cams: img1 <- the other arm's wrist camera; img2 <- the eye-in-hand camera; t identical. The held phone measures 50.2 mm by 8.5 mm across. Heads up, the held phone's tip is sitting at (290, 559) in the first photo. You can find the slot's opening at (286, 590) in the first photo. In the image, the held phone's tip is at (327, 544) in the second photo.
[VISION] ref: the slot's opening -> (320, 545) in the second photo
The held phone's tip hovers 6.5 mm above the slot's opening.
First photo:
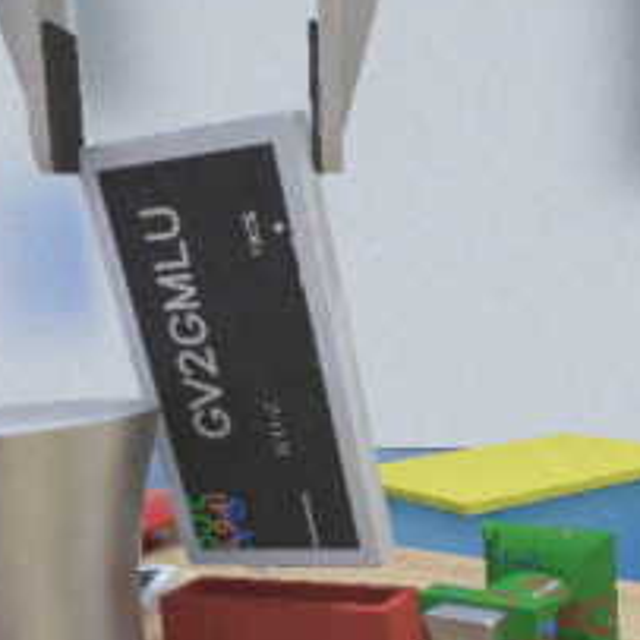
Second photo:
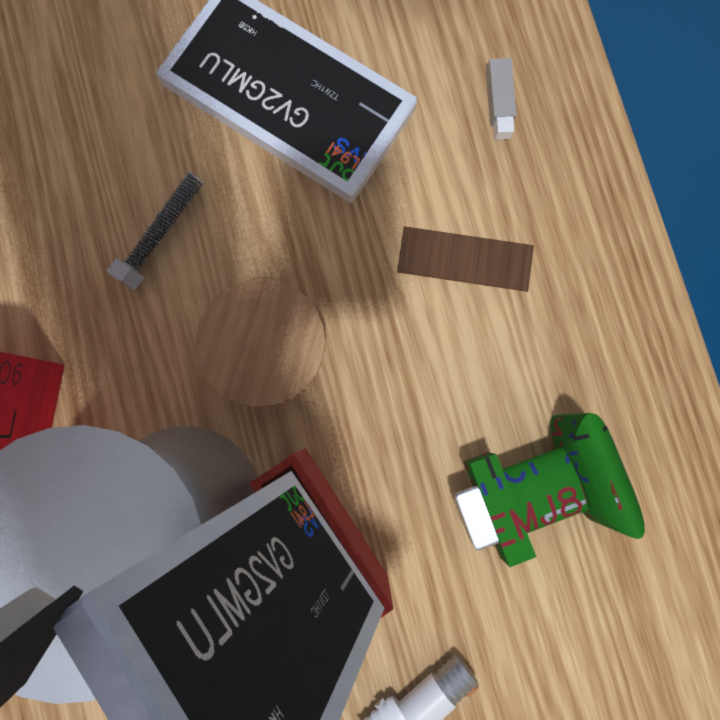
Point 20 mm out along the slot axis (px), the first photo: (278, 506)
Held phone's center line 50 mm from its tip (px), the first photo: (240, 357)
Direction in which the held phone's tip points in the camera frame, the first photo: [0.18, 0.93, 0.34]
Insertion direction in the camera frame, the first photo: [0.07, 0.99, 0.13]
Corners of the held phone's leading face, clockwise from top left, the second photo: (276, 486), (291, 474), (380, 605), (363, 616)
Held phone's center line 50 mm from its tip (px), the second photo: (269, 614)
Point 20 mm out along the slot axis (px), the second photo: (315, 560)
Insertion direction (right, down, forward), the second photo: [0.00, 0.11, 0.99]
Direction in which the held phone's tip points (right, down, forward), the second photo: [0.21, -0.01, 0.98]
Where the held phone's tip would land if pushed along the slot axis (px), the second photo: (328, 540)
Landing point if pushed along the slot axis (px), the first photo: (292, 587)

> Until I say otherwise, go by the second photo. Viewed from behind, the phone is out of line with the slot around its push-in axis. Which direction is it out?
Counterclockwise

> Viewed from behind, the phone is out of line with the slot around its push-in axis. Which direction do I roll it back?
Clockwise

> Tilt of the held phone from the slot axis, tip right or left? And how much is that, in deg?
Right, 12.0°

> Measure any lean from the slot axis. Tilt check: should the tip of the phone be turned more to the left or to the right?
left

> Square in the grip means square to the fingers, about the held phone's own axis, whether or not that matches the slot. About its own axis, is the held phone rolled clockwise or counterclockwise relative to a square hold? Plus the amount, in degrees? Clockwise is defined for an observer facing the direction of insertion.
Clockwise, 21.1°

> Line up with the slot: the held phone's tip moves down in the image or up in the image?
Down

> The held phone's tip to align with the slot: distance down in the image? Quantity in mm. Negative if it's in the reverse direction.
2

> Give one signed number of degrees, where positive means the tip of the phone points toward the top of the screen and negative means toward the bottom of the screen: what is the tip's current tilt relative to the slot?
6.6

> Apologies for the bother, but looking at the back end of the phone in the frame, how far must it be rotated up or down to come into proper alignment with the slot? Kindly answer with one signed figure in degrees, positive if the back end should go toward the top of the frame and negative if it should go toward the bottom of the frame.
+6.6°

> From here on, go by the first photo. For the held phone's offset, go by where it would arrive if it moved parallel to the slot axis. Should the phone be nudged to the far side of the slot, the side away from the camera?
No

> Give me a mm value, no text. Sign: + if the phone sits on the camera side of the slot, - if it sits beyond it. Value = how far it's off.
-3

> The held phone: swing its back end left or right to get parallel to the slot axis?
Right
